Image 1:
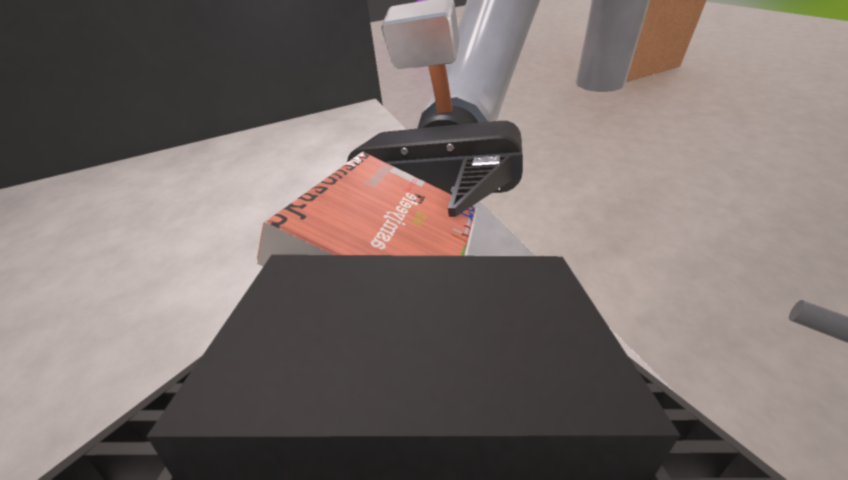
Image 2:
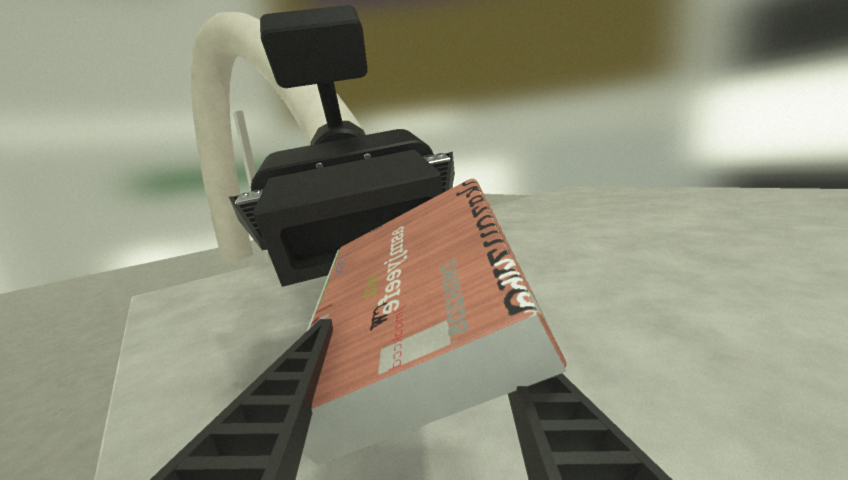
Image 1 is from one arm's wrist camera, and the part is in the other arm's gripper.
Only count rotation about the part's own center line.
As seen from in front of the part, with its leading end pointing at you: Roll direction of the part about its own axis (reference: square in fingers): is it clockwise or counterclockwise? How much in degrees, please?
clockwise, 30°
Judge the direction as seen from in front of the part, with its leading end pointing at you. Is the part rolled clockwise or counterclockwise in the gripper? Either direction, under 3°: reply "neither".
clockwise
